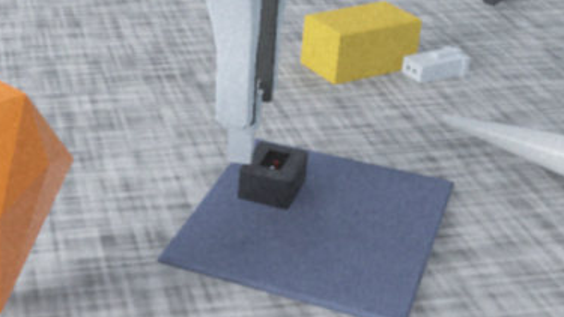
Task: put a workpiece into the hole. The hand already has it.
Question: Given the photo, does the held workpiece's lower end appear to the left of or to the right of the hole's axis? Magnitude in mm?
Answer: Left, 8.3 mm
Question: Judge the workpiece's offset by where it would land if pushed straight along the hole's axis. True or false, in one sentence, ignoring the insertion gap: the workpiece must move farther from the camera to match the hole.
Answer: True, it must move farther from the camera.
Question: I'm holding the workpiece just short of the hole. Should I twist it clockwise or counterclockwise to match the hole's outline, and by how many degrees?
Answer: Clockwise, 12 degrees.
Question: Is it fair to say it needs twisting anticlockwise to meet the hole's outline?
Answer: No
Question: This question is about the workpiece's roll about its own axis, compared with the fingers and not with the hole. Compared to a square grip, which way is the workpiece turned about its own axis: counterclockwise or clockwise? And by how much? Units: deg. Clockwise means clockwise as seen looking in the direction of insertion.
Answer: Counterclockwise, 12°
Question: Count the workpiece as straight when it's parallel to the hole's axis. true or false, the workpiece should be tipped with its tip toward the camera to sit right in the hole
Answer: true
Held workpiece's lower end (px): (241, 152)
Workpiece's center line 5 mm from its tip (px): (242, 136)
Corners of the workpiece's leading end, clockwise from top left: (233, 140), (254, 142), (250, 164), (227, 162)
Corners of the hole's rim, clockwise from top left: (269, 149), (291, 153), (280, 170), (257, 165)
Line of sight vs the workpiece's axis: 52°
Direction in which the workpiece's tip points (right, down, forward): [0.03, 0.81, 0.58]
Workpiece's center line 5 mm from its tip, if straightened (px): (242, 134)
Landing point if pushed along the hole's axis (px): (240, 164)
